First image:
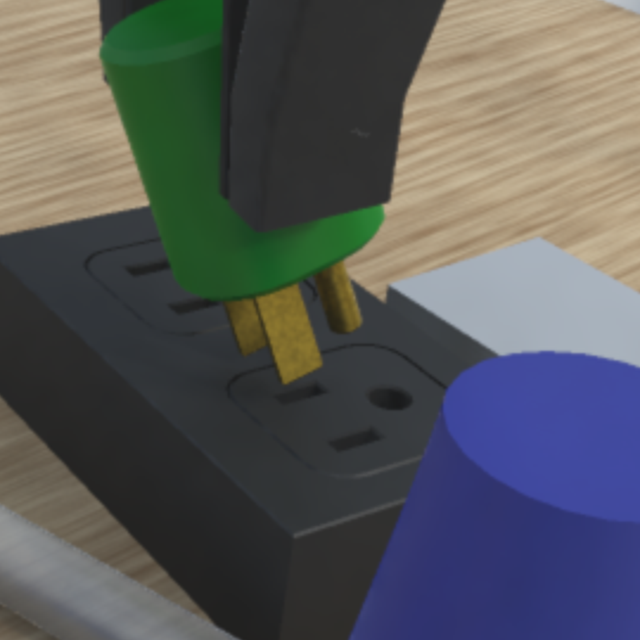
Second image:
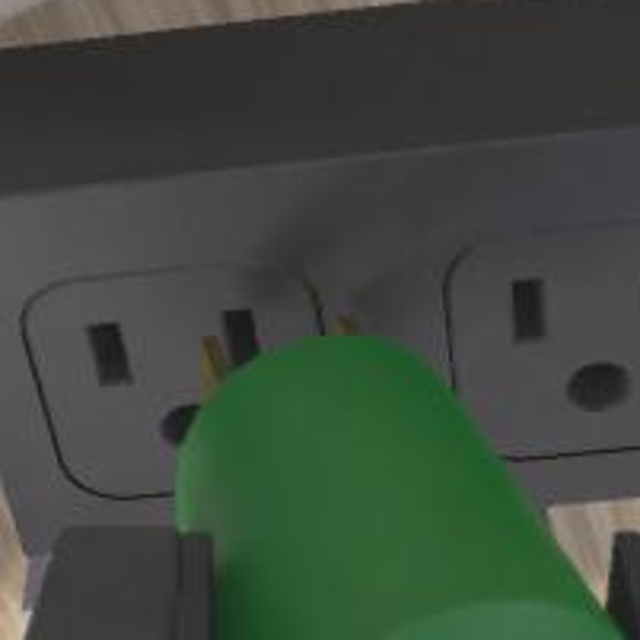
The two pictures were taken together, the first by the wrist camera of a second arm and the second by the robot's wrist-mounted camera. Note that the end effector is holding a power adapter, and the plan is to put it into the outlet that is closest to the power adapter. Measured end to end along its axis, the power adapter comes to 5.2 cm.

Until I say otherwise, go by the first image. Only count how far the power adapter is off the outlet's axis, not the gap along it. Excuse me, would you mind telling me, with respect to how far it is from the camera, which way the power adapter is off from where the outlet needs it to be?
Too far from the camera
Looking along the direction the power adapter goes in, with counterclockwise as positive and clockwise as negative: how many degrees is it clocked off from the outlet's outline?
-7.4°
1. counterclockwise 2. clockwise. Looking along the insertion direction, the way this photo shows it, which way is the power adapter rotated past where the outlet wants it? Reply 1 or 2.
2
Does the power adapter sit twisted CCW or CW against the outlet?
It sits twisted 7.4° CW.
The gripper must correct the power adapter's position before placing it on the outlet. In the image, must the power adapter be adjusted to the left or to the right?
To the right
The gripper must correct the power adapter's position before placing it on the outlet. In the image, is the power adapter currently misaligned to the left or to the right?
To the left
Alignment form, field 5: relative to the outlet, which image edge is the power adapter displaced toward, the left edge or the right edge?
Left edge
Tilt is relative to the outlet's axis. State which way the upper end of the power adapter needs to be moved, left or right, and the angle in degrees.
Right, 22.7 degrees
